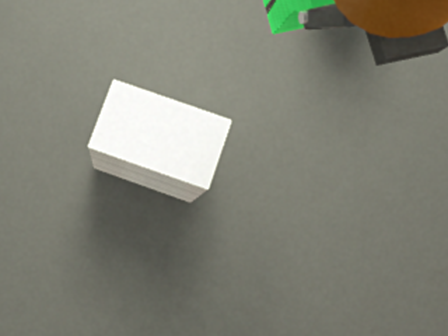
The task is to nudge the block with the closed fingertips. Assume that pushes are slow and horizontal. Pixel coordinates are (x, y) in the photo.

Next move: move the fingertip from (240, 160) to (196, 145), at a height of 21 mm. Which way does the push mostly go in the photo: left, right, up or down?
left

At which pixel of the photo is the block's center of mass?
(155, 146)

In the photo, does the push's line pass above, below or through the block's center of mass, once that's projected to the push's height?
Above it

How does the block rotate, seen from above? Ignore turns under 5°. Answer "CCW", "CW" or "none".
CCW
